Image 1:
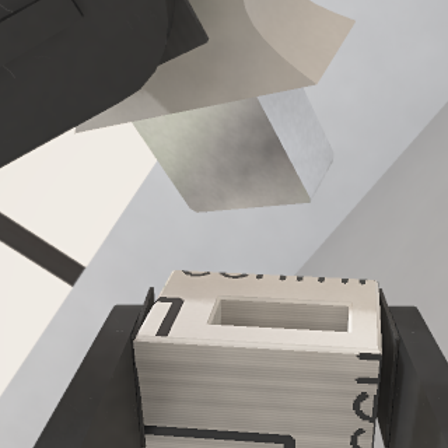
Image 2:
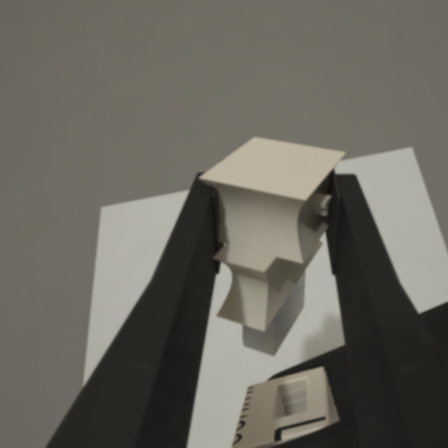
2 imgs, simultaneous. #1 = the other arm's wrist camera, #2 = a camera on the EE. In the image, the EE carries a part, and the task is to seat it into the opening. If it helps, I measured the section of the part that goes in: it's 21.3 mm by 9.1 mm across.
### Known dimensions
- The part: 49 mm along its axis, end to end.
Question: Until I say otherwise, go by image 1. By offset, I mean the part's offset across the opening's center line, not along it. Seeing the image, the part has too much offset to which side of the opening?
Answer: The left
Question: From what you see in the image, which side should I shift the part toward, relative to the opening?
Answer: The right
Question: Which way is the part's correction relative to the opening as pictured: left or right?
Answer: Right
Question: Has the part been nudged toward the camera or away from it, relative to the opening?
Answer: Toward it
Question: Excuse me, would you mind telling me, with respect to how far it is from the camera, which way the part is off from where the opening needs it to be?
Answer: Too near the camera
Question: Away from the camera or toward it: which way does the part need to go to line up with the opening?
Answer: away
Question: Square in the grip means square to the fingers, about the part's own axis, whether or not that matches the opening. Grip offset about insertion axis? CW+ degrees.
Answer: +23.5°
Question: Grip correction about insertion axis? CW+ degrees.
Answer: -23.5°
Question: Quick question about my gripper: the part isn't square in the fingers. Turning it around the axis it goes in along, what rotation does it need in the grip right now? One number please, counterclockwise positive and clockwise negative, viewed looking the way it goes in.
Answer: 23.5°
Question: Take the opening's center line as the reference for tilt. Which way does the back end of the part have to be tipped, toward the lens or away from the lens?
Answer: Away from the lens
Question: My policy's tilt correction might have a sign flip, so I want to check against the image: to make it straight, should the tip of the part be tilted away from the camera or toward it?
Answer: The tip should be tilted toward the camera.
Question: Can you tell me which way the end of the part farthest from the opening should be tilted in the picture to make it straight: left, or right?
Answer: Right
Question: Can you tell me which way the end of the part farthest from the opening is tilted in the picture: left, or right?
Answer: Left
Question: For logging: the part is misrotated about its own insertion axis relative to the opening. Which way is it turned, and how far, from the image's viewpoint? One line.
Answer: clockwise 23.5 degrees
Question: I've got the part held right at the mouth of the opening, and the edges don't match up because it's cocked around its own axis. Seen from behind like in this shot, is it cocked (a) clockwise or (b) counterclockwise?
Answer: a
